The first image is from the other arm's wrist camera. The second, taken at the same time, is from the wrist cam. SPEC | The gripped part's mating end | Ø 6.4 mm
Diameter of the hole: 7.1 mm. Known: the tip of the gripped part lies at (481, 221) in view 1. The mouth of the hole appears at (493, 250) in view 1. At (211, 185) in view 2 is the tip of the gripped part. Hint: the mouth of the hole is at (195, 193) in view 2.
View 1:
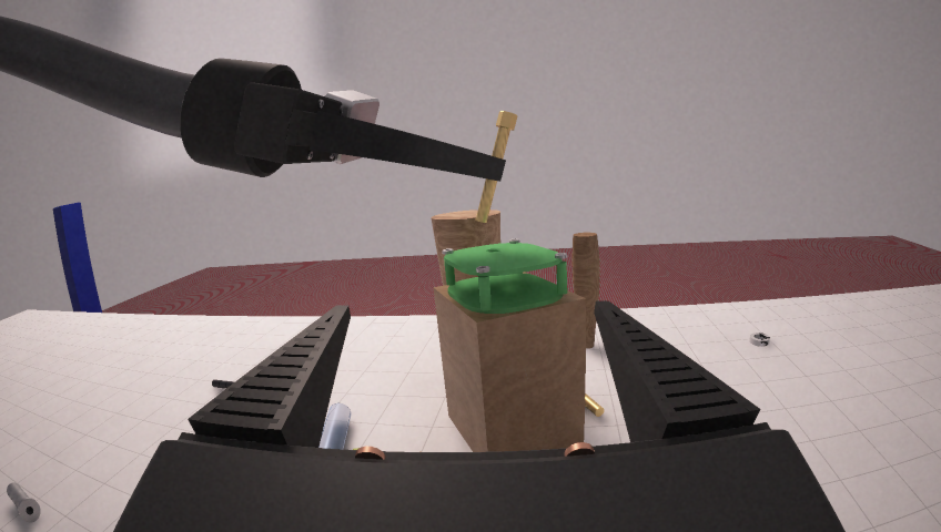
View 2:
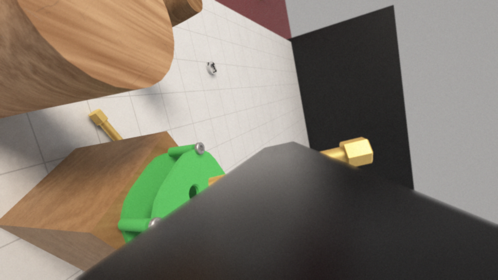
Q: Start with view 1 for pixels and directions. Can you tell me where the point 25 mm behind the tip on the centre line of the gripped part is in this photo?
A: (492, 177)
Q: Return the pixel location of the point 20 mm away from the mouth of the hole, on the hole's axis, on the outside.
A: (490, 213)
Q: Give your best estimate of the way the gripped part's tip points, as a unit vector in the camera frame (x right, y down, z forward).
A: [-0.24, 0.95, 0.22]
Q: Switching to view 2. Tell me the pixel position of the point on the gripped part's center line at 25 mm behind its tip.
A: (271, 171)
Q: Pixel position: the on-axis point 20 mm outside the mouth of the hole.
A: (232, 192)
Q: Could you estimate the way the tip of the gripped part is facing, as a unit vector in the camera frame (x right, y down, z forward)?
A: [-0.96, 0.24, 0.15]
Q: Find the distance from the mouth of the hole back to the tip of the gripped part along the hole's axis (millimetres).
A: 15.2
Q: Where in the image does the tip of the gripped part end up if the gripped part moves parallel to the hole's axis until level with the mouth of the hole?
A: (182, 186)
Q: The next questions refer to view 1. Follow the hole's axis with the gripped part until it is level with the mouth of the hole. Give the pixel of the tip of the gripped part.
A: (483, 248)
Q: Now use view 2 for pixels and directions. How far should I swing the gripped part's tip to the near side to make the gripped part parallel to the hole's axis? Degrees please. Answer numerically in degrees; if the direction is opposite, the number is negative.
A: -16
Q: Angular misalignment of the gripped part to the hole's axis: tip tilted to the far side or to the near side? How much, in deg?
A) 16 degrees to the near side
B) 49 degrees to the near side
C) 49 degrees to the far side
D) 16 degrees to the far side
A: A
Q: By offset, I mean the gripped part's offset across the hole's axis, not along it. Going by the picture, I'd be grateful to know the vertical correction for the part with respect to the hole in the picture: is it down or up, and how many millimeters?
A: Down, 3.0 mm
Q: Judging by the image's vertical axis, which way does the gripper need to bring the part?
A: Down
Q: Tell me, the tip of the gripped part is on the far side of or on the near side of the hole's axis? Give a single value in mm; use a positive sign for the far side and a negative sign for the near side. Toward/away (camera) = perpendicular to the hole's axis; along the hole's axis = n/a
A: -8.3
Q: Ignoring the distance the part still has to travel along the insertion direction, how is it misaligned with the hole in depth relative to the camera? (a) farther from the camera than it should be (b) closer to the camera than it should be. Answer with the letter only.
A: b
